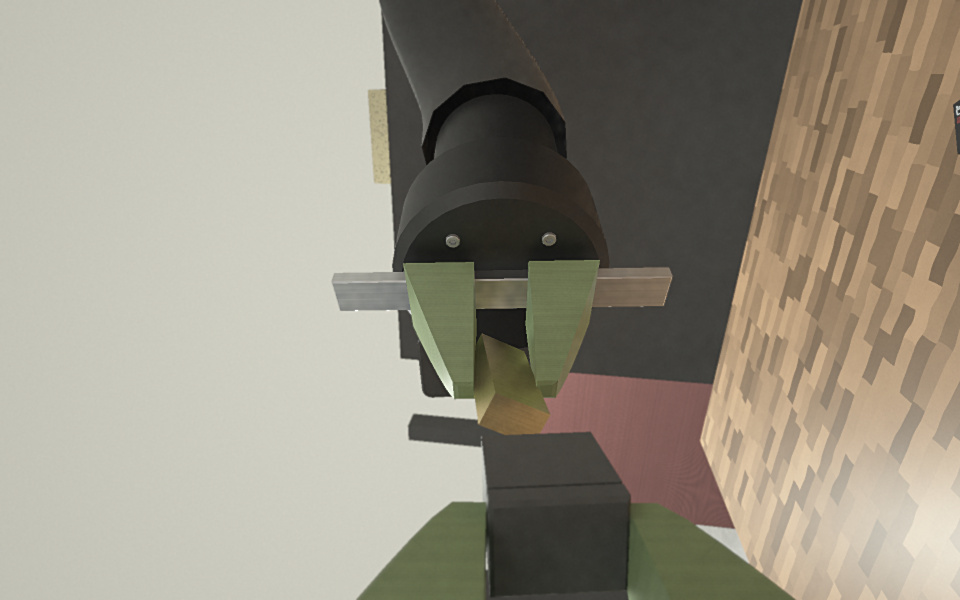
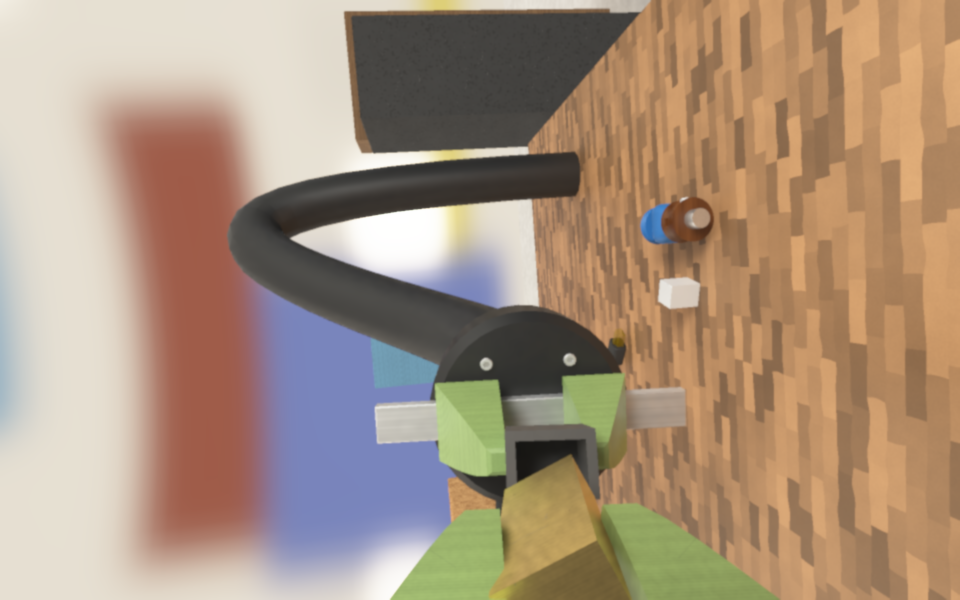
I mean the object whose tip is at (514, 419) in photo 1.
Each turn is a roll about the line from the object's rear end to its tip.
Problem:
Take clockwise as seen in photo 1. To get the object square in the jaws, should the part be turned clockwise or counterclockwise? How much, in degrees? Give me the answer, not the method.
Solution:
counterclockwise, 27°
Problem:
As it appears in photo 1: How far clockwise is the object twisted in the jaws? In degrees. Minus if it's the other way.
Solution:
27
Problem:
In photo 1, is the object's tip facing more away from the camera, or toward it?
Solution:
toward
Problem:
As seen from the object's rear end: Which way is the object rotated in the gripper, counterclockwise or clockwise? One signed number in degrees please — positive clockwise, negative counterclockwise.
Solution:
-27
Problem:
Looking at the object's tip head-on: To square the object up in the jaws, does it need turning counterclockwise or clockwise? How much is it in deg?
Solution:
counterclockwise, 27°
